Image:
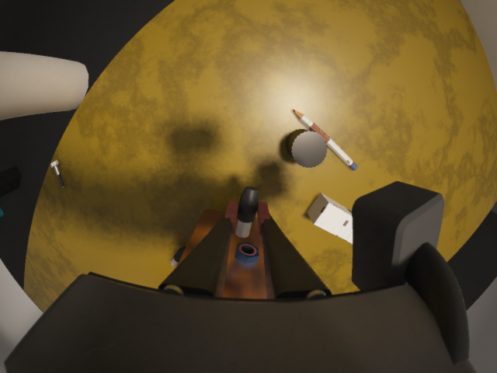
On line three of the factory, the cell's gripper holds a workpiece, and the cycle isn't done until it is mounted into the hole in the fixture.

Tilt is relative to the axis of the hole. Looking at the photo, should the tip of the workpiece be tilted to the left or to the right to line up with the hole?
To the left.
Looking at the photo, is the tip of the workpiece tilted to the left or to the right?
To the right.
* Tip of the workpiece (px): (241, 235)
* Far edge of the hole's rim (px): (248, 245)
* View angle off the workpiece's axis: 61.2°
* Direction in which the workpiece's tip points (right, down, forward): [-0.20, 0.95, 0.25]
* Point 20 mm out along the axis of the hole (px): (254, 227)
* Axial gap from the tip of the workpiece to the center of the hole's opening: 9.7 mm
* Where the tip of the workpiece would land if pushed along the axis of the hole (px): (238, 246)
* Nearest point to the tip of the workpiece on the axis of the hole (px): (251, 239)
